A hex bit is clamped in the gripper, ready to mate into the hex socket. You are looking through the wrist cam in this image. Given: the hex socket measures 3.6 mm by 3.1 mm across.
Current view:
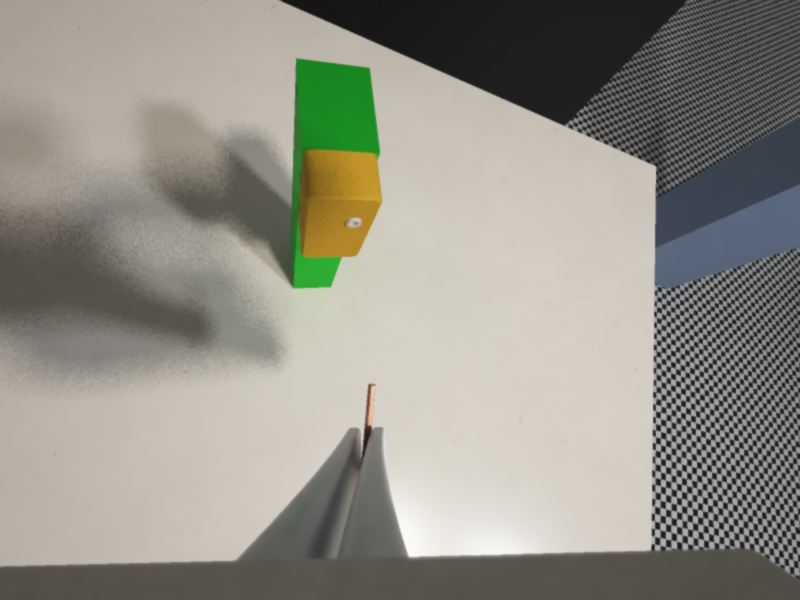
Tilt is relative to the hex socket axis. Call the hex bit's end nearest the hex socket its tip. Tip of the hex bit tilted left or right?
Right

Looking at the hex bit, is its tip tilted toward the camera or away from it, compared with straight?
toward

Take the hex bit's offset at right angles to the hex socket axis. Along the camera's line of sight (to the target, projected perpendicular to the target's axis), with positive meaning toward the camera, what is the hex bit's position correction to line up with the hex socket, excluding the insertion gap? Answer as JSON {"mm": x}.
{"mm": 4.0}

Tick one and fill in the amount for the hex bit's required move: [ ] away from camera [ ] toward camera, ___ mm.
Toward camera, 4.0 mm

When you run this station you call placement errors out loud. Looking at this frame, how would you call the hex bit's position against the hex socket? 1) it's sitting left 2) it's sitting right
2

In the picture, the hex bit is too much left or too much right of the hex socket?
Too much right

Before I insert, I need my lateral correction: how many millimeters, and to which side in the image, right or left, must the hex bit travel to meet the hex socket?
0.6 mm, left
